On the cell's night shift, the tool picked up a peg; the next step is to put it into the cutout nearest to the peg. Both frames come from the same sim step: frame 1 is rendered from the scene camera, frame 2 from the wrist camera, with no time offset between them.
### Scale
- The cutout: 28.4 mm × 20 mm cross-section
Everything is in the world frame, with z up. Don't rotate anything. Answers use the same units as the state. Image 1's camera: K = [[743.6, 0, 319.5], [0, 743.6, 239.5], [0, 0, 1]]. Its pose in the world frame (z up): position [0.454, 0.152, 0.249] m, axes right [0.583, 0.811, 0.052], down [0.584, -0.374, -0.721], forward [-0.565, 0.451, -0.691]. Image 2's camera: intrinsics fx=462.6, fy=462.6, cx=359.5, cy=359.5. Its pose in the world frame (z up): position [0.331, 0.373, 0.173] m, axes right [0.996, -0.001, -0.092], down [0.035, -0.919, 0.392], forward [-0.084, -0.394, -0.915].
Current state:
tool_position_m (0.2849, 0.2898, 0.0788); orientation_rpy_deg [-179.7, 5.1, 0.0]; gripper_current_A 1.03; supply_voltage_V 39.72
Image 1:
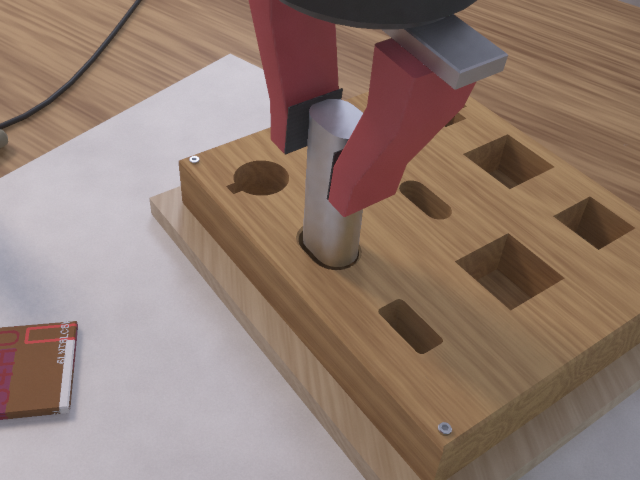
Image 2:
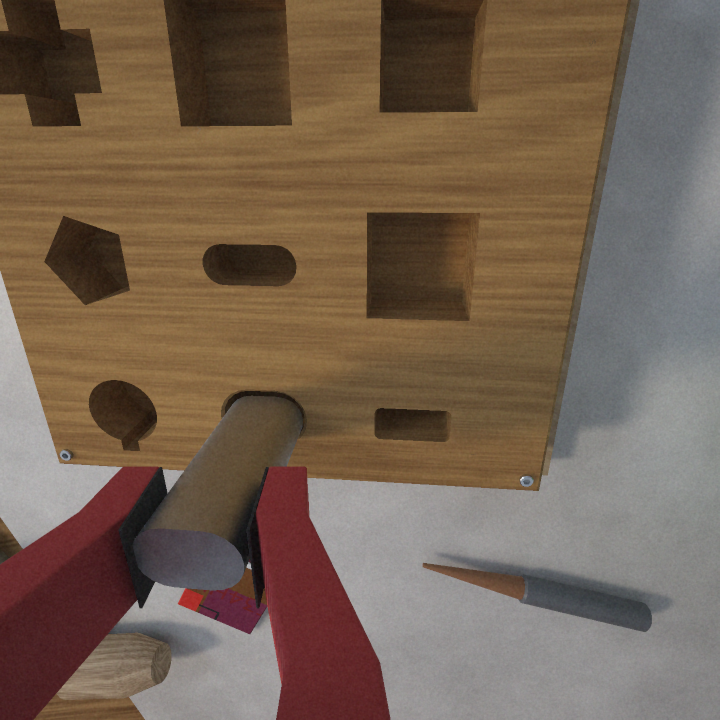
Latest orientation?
[-179.7, 5.1, 0.0]

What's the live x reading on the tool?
0.2849
